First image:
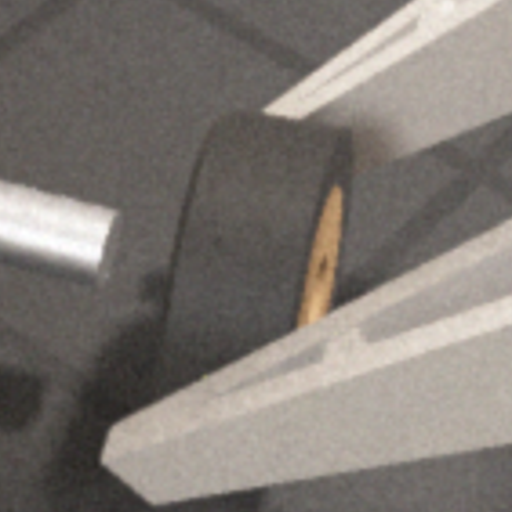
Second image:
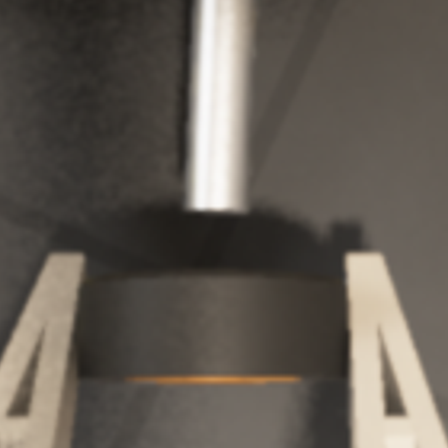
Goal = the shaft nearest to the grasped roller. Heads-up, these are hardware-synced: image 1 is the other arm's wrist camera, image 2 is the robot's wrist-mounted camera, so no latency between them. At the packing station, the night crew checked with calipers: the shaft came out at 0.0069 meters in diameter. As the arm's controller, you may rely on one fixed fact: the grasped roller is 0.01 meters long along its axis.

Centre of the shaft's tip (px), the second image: (216, 210)
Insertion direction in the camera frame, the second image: [0.04, -1.00, 0.03]
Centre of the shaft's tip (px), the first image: (109, 250)
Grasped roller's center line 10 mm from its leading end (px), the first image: (313, 295)
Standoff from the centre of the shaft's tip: 8 mm
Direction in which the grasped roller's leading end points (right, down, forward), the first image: [-0.96, -0.17, 0.22]

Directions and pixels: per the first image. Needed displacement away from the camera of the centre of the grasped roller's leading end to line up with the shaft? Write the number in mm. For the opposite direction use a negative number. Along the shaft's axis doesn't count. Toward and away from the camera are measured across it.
0
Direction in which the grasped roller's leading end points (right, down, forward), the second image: [0.00, -1.00, 0.09]

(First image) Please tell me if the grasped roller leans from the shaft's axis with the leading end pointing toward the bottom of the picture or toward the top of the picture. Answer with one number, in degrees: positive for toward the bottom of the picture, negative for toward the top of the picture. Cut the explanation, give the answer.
4
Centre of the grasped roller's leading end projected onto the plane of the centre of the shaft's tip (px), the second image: (216, 210)
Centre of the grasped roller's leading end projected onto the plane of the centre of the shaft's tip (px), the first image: (109, 250)
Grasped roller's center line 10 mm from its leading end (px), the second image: (213, 376)
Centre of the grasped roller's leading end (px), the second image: (213, 281)
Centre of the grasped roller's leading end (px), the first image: (195, 273)
